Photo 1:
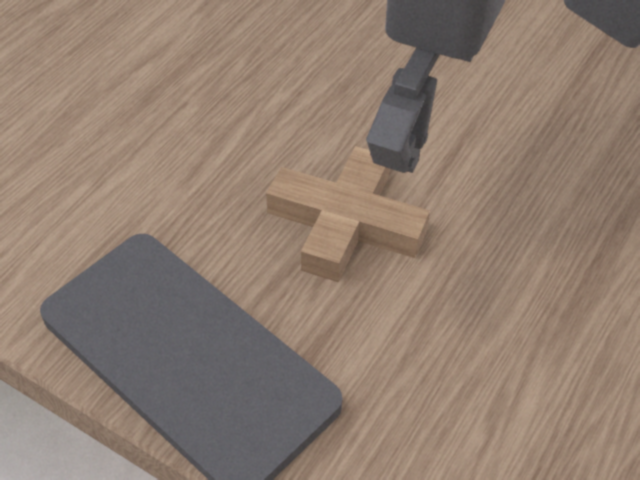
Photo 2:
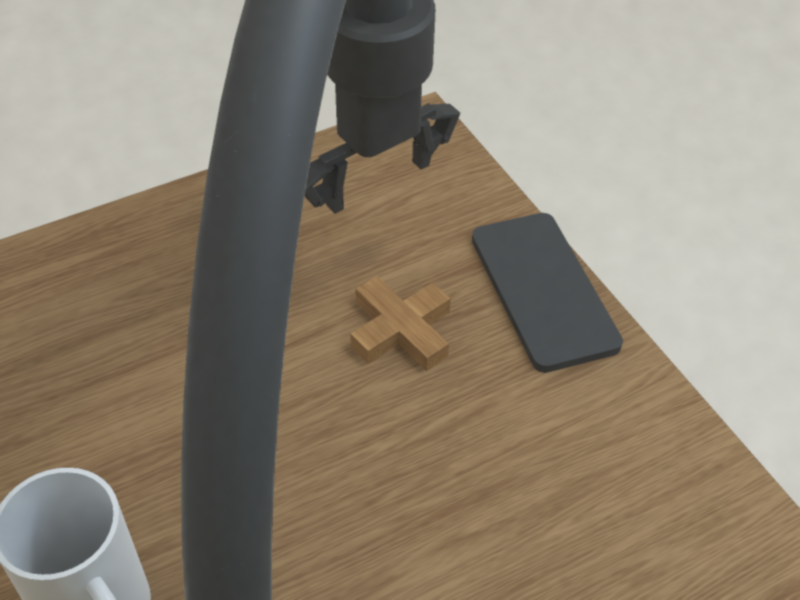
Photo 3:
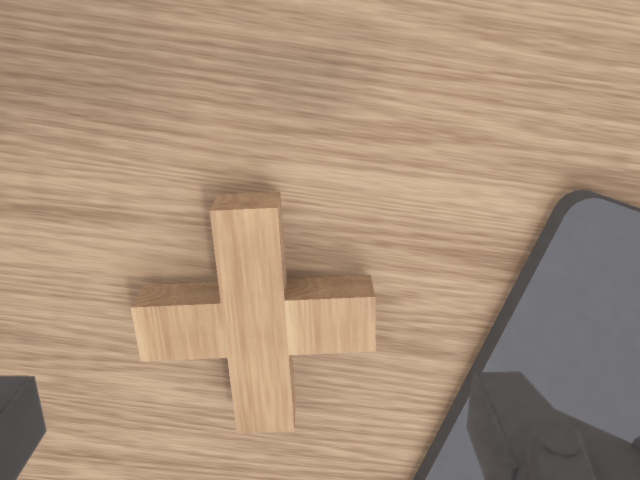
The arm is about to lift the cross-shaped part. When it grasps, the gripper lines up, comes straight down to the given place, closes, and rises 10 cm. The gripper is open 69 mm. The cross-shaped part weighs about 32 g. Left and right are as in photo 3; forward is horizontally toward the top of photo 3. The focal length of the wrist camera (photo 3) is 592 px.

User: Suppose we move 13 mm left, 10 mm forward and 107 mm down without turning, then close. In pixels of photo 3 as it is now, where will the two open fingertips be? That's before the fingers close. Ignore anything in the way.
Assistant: (136, 168) and (350, 167)

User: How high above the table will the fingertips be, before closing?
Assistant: 7 mm

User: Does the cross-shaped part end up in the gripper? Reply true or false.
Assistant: false

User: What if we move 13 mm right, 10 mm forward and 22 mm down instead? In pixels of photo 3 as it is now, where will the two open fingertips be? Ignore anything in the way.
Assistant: (150, 286) and (513, 284)
